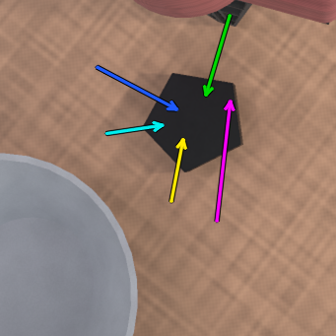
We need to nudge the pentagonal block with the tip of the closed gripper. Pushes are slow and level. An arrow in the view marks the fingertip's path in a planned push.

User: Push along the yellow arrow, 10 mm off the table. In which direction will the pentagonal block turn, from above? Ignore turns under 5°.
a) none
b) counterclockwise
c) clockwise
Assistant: a
